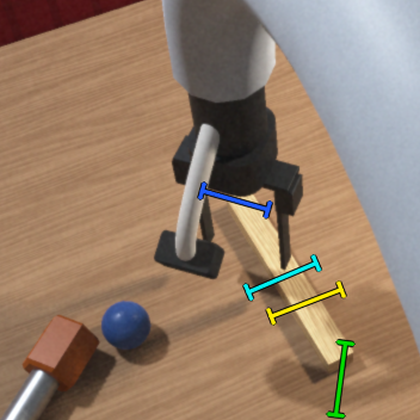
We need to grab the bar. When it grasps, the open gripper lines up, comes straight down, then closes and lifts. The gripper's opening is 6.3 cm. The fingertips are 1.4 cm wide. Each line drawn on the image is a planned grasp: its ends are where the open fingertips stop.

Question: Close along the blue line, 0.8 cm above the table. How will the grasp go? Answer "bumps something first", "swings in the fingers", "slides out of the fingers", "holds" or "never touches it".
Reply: slides out of the fingers
